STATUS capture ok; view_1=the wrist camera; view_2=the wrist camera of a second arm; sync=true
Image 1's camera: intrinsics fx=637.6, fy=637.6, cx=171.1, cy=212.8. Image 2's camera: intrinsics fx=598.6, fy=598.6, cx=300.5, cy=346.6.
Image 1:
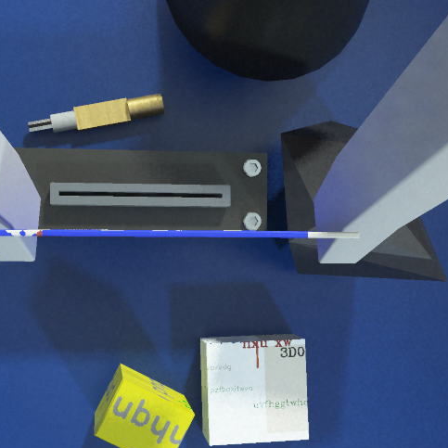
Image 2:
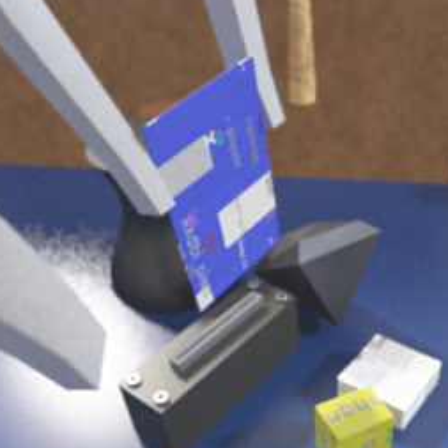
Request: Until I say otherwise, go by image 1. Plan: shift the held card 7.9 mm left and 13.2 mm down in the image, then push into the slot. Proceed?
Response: Not yet. That move goes the wrong way. Tilt the held card's rear end 7 deg right, pivoting on its tip. Move the held card 7.9 mm left and 13.2 mm up in the image. Then slide it straight in.
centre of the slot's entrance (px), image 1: [141, 194]
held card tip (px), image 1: [176, 231]
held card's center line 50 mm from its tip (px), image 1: [176, 232]
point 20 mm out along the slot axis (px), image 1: [145, 189]
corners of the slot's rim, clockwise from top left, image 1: [61, 191], [219, 193], [219, 197], [61, 195]
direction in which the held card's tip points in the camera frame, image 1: [0.01, 0.03, 1.00]
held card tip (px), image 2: [241, 273]
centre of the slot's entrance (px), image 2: [217, 325]
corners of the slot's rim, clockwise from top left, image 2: [177, 356], [252, 296], [254, 297], [179, 357]
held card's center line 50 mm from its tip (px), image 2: [220, 179]
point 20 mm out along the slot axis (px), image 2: [212, 294]
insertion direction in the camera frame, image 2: [0.03, 0.71, 0.70]
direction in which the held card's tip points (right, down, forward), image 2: [0.08, 0.62, 0.78]
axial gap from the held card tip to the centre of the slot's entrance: 32.8 mm
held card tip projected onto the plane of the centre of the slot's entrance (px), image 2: [248, 327]
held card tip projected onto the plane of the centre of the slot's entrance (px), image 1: [165, 234]

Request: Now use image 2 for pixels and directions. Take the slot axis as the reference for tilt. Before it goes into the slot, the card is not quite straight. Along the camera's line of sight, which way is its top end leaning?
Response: Toward the camera

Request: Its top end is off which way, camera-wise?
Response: Toward the camera.

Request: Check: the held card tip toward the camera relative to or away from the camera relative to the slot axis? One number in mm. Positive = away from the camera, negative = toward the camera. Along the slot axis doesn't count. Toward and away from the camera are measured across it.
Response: -4.5

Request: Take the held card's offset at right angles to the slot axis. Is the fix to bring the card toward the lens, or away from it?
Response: Away from the lens, 4.5 mm.
